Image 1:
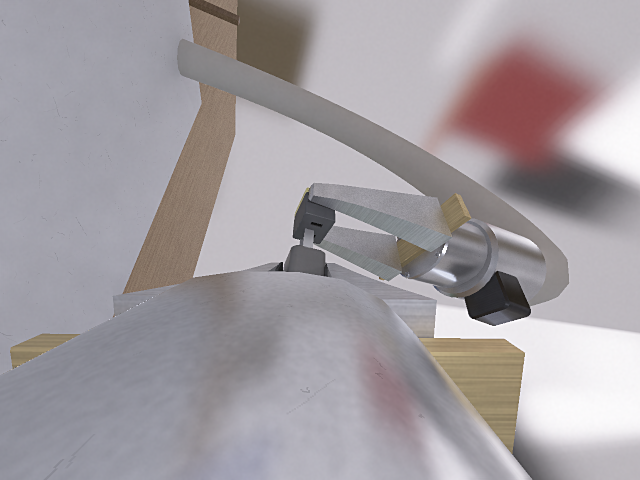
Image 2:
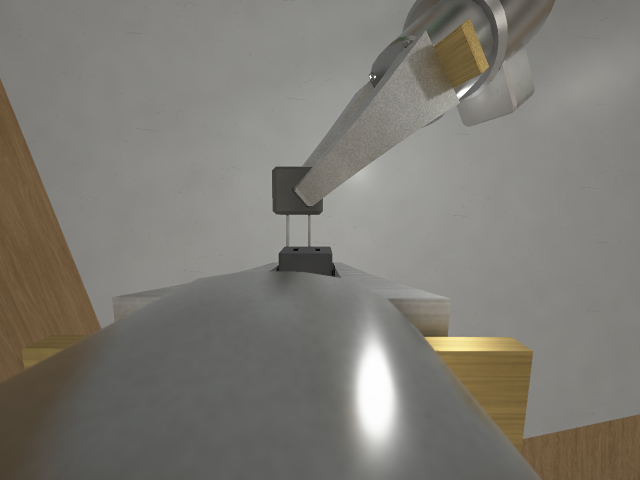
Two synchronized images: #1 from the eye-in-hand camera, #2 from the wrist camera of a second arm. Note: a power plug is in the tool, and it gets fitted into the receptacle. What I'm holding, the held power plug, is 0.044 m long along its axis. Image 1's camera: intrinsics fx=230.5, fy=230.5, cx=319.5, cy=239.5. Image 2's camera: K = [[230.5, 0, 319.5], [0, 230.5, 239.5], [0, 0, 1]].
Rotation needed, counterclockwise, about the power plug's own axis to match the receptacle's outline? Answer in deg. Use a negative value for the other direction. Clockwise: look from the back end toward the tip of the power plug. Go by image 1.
-3
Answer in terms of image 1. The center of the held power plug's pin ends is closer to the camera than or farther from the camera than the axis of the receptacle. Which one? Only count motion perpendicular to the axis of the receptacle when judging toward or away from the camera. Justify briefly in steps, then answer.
Image 1: tip at (306, 235), receptacle at (313, 230)
Image 2: tip at (298, 245), receptacle at (306, 249)
Let g be the gap along the axis, d the offset away from image 1's camera, and s the offset to the right in image 1
s ≈ -4.2 mm
In image 1 it looks 3.6 mm out along the axis: 0.78 g + 0.62 d + 0.01 s = 3.6
In image 2 it looks -4.7 mm across the axis (right is positive): -0.97 d + 0.26 s = -4.7
Solving: g = 1.7 mm, d = 3.7 mm
So: farther
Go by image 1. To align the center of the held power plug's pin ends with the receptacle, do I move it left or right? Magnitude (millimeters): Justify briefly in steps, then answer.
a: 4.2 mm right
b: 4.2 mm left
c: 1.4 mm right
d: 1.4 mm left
Tip at (306, 235), receptacle at (313, 230)
Gap along the axis ≈ 1.7 mm
Pushed straight in, it lands at (306, 233)
Its miss has a component of 6.0 px left
Scale that way ≈ 1.44 px/mm
Offset = 6.0 / 1.44 = 4.2 mm
So: a
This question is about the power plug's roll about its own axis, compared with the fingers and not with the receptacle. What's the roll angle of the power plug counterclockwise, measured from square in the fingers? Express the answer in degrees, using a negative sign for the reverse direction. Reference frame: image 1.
-18
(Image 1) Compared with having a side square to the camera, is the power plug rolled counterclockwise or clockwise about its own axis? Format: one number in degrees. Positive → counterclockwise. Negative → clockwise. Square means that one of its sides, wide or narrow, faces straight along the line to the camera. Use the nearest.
-12
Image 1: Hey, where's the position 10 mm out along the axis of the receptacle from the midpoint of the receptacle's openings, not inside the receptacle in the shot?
(312, 242)
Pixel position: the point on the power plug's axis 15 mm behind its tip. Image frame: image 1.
(304, 253)
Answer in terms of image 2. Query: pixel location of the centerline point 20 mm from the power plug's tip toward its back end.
(298, 212)
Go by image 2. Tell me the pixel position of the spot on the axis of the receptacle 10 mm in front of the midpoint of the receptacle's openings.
(306, 232)
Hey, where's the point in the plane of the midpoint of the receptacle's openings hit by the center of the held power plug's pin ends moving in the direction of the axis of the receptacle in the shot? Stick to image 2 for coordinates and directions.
(298, 248)
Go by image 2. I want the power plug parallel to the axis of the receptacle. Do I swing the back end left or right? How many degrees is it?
0°
